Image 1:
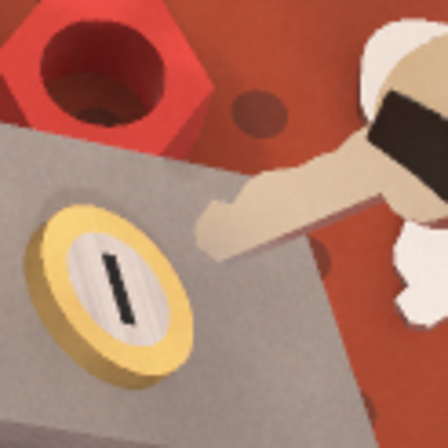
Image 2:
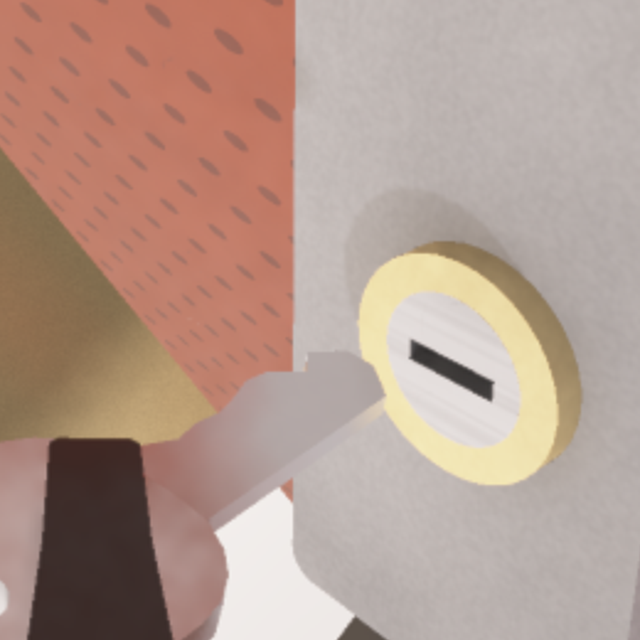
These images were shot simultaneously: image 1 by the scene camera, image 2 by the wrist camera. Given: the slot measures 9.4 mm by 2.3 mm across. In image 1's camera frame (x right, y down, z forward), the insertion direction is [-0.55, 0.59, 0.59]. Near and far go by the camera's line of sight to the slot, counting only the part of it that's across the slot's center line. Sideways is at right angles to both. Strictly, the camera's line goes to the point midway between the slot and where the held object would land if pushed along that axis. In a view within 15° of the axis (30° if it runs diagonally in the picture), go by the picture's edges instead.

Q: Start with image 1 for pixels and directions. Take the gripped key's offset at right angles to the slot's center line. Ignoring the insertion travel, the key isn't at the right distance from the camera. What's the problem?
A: It's too far from the camera.
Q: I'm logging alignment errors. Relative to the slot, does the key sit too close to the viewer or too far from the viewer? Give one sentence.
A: It sits too far from the viewer.
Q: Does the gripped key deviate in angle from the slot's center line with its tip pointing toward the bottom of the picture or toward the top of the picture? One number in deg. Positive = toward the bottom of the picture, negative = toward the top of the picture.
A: -12
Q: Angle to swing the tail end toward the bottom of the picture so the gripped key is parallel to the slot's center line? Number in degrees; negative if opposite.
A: -12
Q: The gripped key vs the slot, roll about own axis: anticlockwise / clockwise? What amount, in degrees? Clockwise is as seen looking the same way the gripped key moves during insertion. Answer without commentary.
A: clockwise, 7 degrees
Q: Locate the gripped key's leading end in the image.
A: (201, 237)
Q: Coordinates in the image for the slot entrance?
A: (118, 289)
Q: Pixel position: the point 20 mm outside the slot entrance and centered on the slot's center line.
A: (231, 200)
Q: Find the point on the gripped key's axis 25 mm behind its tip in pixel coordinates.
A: (372, 163)
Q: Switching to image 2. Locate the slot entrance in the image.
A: (450, 369)
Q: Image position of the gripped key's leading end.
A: (358, 367)
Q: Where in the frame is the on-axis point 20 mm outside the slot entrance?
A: (290, 461)
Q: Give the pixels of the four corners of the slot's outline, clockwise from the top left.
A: (410, 337), (494, 381), (492, 403), (409, 358)
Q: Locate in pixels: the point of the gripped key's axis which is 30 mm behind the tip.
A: (121, 519)
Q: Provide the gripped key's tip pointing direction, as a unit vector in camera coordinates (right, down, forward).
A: [0.68, -0.23, 0.69]
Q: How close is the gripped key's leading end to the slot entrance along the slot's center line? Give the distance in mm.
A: 11 mm
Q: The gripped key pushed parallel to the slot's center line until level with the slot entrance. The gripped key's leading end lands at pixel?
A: (440, 323)
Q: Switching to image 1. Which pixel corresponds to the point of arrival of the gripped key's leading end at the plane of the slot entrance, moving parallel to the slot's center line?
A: (142, 283)
